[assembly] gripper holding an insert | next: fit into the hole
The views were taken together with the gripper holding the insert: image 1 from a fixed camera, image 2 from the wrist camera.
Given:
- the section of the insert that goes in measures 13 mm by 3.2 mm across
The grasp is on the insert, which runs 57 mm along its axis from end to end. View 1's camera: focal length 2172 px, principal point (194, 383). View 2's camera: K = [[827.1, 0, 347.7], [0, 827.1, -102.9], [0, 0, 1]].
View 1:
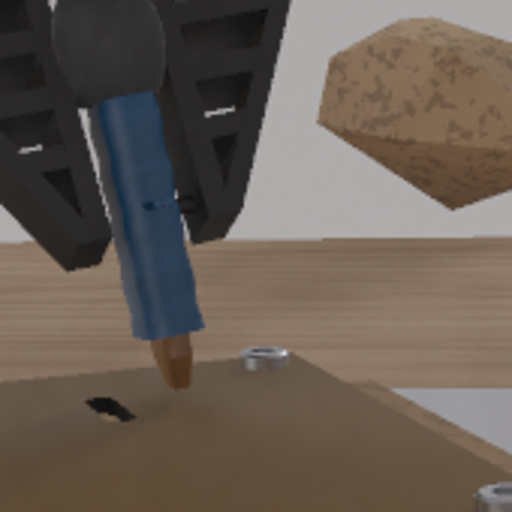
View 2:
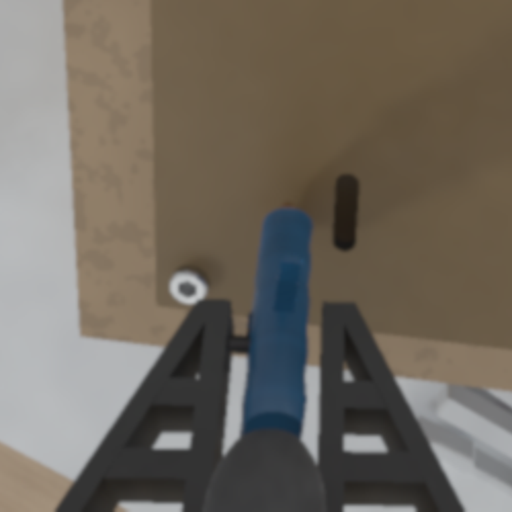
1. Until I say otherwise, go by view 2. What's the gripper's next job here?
Tilt the insert's tail end 8.2° to the left and 8.6° toward the viewer, pivoting on its tip. Turn it 5.7° anticlockwise, as seen from its tail end. Move the insert 8.2 mm to the right and 2.1 mm toward the viewer. Then slide it straight in.
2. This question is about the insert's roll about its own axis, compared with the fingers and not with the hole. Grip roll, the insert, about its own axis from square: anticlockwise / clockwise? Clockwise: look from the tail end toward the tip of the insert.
clockwise
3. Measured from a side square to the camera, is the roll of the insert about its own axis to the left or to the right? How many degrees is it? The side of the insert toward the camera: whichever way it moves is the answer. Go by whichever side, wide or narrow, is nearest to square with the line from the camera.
right, 3.3°
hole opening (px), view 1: (109, 409)
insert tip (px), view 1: (179, 386)
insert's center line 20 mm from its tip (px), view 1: (143, 213)
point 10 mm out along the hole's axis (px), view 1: (105, 321)
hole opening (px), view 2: (345, 213)
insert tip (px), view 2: (285, 219)
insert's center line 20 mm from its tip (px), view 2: (276, 348)
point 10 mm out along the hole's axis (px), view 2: (337, 261)
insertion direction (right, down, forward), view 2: [0.10, -0.28, 0.95]
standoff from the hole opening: 1.6 mm
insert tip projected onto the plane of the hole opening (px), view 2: (287, 212)
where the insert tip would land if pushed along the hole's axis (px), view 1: (180, 400)
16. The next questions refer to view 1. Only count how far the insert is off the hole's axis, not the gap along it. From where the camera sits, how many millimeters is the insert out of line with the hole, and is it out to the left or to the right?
8.0 mm, to the right
